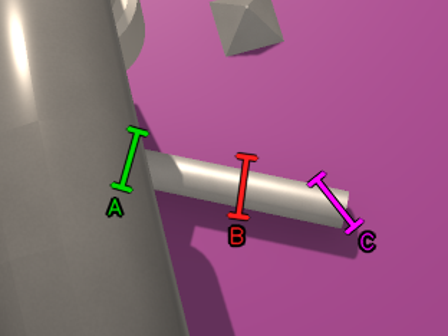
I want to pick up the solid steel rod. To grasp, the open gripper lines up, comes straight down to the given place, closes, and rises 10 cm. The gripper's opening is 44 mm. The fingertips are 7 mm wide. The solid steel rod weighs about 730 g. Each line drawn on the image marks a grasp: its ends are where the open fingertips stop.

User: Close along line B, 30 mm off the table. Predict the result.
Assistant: The fingers miss it, and close on air.
